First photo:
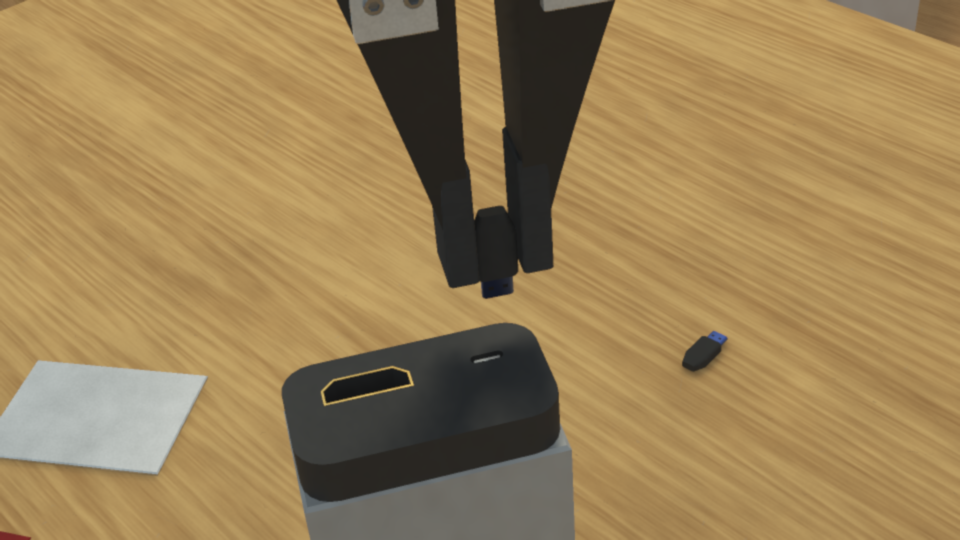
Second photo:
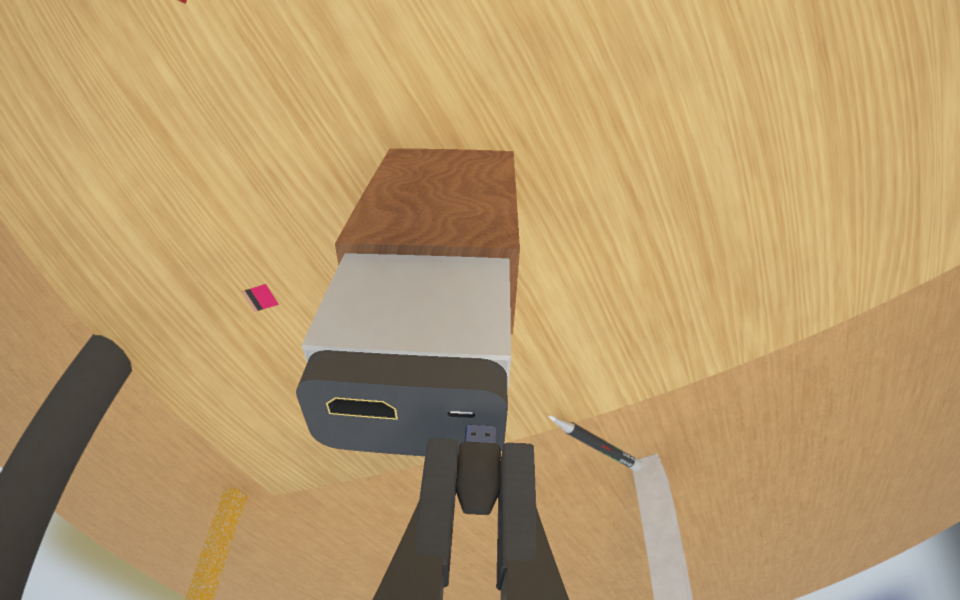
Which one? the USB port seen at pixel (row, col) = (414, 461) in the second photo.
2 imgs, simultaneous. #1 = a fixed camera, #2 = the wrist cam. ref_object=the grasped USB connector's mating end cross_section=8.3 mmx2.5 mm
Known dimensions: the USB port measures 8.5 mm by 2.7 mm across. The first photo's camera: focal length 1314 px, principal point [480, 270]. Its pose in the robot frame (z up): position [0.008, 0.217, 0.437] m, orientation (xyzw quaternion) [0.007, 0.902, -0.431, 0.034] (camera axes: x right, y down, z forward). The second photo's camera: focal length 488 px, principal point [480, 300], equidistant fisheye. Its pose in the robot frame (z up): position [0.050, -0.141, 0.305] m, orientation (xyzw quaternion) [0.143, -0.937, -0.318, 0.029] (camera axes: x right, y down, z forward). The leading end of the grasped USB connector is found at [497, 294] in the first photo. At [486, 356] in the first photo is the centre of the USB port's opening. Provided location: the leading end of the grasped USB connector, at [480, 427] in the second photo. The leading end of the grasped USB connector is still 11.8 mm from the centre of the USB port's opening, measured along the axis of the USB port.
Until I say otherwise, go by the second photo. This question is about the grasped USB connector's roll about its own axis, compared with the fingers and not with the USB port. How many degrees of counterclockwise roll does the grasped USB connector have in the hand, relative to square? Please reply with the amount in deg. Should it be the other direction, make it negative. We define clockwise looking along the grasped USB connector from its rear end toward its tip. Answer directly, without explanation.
0

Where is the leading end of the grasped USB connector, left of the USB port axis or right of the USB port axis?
right

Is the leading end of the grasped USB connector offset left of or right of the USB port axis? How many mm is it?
6 mm right

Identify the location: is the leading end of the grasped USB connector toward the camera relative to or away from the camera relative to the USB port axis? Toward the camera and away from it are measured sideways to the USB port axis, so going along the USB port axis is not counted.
toward

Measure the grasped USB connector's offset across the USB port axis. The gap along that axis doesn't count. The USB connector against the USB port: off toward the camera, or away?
toward the camera

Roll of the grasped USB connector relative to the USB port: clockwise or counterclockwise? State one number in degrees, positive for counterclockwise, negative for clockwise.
-2

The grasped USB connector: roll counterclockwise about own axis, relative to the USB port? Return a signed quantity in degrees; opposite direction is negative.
-2

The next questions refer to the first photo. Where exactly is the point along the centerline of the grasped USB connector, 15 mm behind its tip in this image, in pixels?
[494, 247]

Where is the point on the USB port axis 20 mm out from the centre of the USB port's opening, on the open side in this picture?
[481, 296]

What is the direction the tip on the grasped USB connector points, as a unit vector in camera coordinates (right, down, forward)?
[0.07, 0.78, 0.63]

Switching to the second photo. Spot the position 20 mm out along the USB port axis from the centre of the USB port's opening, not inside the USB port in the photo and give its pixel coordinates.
[456, 469]

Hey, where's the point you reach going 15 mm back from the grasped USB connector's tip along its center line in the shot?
[478, 473]

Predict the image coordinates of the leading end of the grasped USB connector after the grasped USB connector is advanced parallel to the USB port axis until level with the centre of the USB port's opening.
[482, 395]

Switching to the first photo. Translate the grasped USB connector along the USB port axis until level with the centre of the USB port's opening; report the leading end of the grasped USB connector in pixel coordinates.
[500, 328]

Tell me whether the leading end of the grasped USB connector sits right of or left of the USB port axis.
right

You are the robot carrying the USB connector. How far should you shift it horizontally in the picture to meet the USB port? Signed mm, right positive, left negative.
-4 mm
